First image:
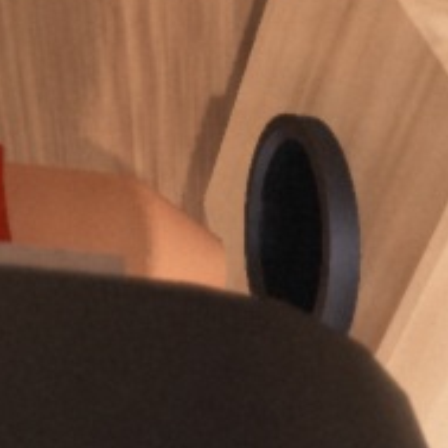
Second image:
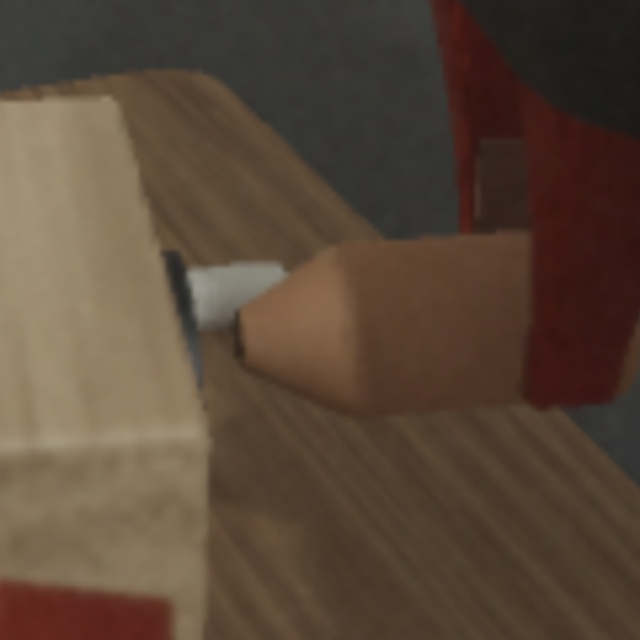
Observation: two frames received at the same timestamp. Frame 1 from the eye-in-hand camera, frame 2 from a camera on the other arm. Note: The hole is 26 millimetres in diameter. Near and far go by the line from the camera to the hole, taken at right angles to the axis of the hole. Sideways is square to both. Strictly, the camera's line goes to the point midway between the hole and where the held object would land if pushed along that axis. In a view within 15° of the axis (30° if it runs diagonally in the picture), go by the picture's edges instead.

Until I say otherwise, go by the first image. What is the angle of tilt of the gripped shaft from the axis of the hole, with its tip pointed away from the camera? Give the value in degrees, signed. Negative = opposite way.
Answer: 0

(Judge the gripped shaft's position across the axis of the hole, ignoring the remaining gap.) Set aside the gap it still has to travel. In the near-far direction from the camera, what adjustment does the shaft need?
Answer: Move it nearer the camera.

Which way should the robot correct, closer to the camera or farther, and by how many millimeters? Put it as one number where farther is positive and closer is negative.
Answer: -4.0 mm
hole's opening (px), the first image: (281, 230)
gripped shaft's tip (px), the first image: (218, 265)
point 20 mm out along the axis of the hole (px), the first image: (148, 214)
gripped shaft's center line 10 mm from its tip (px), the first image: (152, 259)
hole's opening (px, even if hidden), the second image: (183, 383)
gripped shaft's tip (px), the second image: (238, 339)
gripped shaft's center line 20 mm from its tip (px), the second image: (390, 327)
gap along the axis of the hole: 0.0081 m
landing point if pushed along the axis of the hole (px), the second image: (175, 343)
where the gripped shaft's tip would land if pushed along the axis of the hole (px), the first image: (272, 272)

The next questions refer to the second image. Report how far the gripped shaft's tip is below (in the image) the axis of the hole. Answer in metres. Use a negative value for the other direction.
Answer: -0.0051
